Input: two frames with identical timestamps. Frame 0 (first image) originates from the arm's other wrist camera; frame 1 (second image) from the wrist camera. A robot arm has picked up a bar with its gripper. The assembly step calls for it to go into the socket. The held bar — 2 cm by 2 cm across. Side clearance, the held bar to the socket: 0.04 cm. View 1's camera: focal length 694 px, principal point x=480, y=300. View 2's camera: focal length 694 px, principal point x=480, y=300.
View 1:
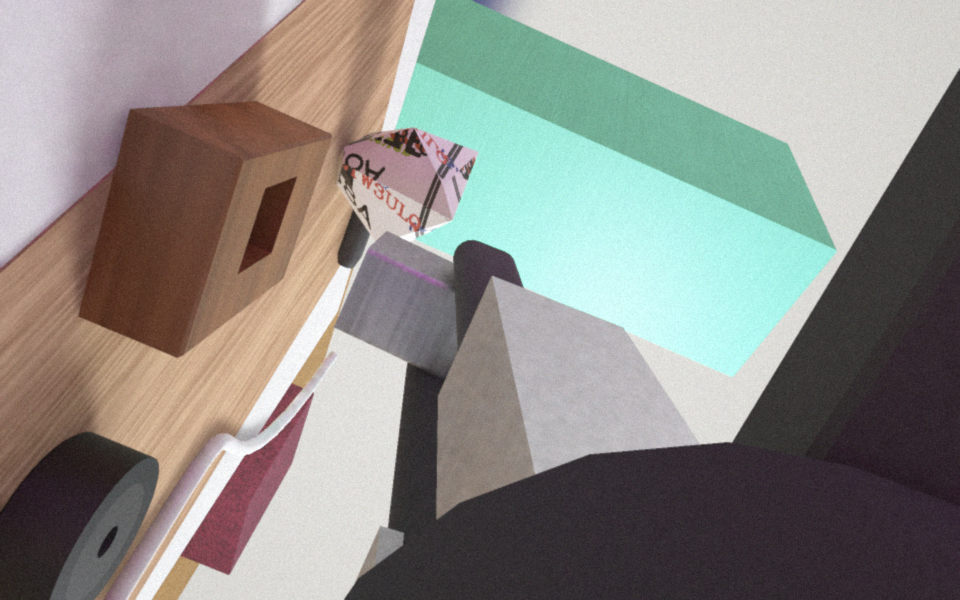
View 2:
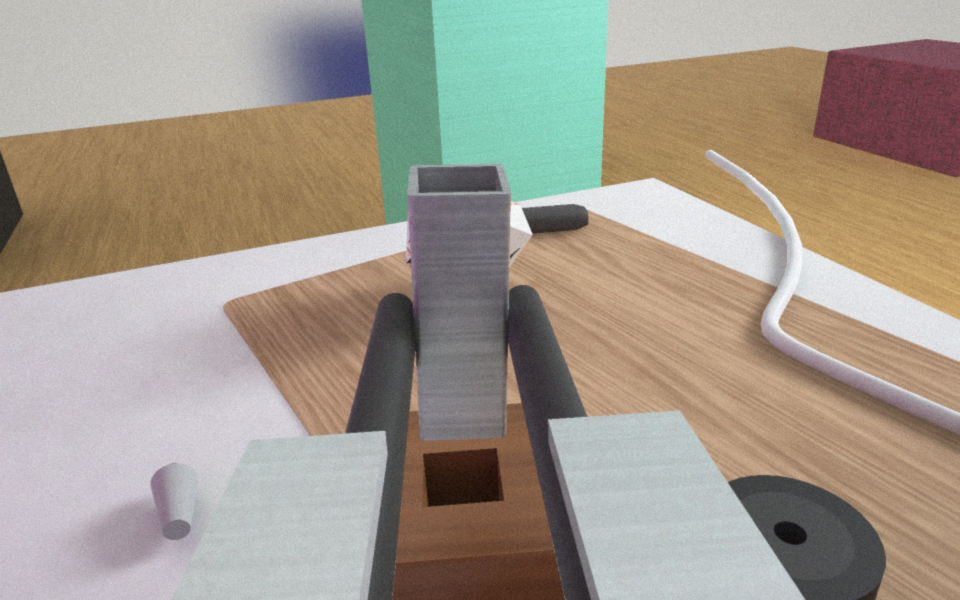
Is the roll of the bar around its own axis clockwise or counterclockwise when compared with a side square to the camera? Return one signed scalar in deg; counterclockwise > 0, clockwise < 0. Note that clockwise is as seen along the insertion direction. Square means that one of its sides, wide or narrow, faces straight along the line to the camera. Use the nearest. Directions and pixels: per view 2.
1

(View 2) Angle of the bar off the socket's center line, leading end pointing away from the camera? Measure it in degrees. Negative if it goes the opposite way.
0

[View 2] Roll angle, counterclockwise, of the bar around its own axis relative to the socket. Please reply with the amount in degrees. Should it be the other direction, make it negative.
-1

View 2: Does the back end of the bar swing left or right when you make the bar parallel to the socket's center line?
Left

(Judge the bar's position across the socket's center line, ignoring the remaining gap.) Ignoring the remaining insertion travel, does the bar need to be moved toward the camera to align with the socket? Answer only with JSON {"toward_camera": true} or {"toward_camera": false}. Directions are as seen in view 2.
{"toward_camera": false}

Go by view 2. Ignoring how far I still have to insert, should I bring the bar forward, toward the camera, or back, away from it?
I should bring it back.

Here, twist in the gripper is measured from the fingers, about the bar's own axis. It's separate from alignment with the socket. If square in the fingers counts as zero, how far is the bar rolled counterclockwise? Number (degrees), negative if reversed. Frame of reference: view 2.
0
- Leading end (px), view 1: x=361, y=277
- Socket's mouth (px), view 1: x=268, y=223
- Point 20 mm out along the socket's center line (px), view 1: x=349, y=257
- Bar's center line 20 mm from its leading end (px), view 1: x=442, y=315
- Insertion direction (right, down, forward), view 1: [-0.92, -0.40, -0.05]
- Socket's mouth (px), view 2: x=461, y=476
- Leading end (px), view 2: x=461, y=412
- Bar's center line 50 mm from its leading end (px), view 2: x=458, y=218
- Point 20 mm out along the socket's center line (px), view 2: x=457, y=415
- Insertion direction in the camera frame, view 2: [0.04, 0.89, 0.46]
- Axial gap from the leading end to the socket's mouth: 25.0 mm
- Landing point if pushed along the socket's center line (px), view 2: x=466, y=491
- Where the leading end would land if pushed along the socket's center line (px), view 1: x=257, y=232
